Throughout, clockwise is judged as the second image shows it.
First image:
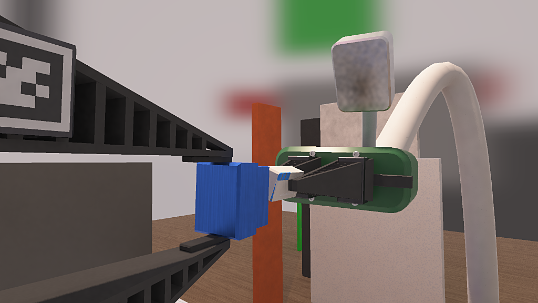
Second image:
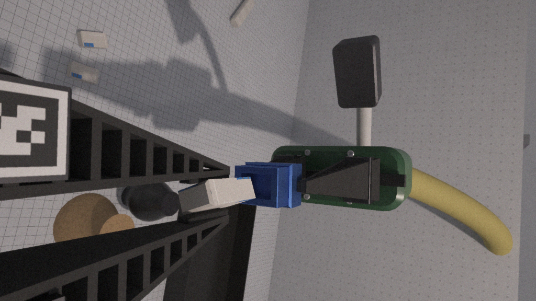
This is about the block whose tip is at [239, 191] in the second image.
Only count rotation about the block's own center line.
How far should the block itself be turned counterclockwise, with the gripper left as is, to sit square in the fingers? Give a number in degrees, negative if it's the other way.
-20
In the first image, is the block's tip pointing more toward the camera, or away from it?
Toward
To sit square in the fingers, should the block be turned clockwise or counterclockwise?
Clockwise
